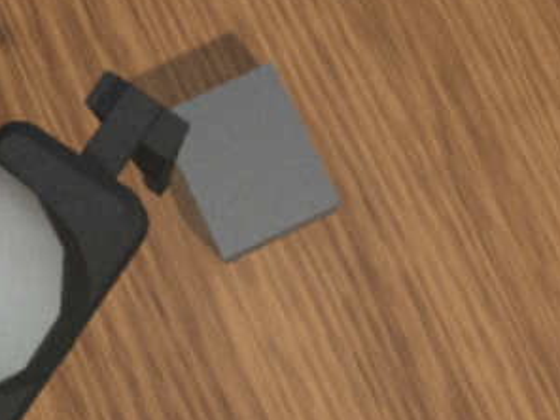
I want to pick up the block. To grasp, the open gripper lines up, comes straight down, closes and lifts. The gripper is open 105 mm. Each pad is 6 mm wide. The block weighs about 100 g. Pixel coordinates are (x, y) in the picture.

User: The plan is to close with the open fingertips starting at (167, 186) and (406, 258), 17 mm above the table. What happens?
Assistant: It slips out as the fingers close.
